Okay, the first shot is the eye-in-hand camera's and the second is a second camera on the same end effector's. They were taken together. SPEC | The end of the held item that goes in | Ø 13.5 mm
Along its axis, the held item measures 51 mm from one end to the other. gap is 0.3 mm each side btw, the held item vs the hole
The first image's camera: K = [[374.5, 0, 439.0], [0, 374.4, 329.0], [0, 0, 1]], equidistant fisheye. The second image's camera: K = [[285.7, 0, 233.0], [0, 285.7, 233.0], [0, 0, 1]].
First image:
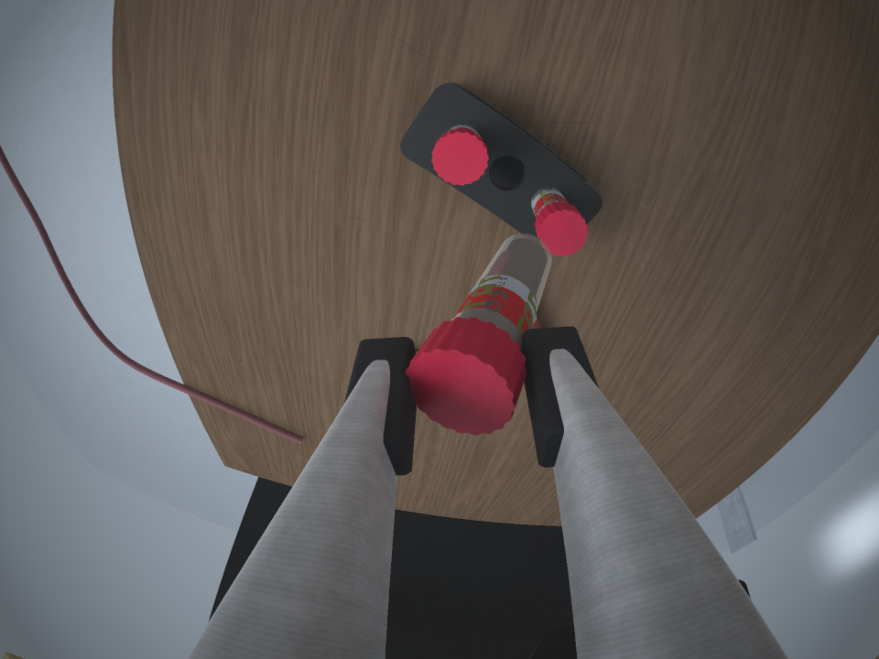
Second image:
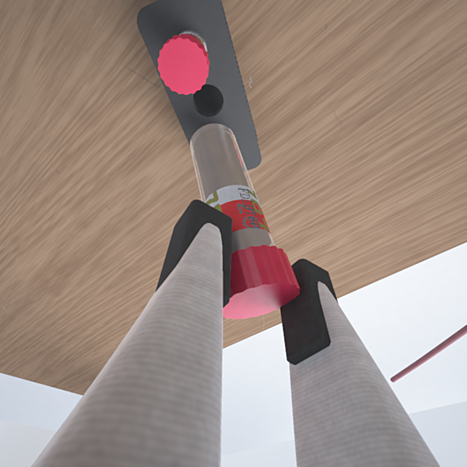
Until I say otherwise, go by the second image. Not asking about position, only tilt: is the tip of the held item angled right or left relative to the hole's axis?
left

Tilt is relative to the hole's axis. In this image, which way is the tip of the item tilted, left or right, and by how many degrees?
Left, 13 degrees

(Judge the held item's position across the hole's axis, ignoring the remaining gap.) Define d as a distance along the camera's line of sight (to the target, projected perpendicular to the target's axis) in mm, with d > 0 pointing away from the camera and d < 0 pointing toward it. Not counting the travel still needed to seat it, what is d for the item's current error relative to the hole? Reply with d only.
-6.3

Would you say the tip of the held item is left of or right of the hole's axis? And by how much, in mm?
right, 2.8 mm

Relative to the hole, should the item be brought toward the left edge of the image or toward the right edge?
It should be brought toward the left edge.

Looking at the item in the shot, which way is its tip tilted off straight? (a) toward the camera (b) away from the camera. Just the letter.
a
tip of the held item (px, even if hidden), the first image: [525, 257]
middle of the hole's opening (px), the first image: [507, 173]
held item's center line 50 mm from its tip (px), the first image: [459, 392]
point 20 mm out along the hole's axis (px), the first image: [512, 188]
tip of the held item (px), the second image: [212, 141]
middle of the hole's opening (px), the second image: [208, 101]
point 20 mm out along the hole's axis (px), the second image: [206, 117]
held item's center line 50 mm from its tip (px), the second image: [258, 299]
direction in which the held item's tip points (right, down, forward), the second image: [-0.22, -0.80, 0.55]
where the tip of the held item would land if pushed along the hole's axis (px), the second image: [215, 87]
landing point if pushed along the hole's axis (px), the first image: [508, 190]

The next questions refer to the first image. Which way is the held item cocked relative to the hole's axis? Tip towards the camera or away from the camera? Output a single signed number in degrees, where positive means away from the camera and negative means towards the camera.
9

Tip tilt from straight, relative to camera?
9° away from the camera.
